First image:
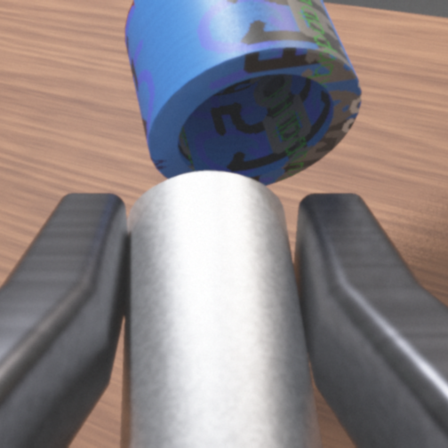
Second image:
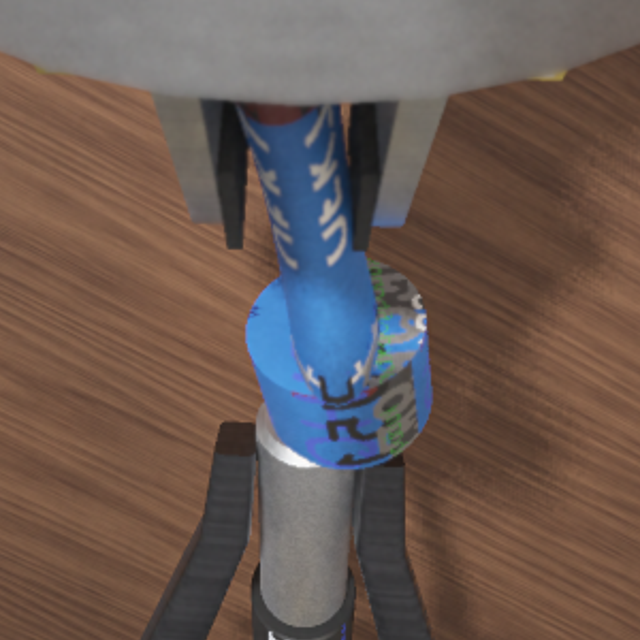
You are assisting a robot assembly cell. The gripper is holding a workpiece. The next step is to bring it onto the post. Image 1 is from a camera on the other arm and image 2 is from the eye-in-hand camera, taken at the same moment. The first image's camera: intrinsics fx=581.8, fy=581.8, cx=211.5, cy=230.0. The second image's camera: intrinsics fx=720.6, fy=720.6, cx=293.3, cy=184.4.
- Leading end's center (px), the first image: [256, 132]
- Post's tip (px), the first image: [206, 213]
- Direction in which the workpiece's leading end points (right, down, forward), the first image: [0.22, 0.86, -0.46]
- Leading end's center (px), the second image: [349, 394]
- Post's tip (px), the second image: [307, 416]
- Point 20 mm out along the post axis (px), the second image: [309, 348]
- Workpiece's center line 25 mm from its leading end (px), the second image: [332, 312]
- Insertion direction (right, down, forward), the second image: [-0.01, 0.85, 0.52]
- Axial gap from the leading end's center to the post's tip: 11.9 mm
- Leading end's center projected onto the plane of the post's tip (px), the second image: [346, 433]
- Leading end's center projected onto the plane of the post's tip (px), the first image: [264, 192]
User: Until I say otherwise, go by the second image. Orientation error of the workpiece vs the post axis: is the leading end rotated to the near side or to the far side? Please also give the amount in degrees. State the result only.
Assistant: 7° to the far side
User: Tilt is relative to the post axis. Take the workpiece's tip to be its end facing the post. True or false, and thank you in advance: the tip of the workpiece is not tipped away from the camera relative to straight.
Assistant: False
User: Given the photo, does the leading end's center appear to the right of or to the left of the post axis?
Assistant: Right
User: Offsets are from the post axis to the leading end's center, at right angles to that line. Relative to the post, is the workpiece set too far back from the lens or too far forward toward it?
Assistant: Too far forward toward the lens, 4.0 mm.
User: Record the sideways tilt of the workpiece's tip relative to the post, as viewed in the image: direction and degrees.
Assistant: Right, 9°
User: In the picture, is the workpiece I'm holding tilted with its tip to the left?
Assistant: No
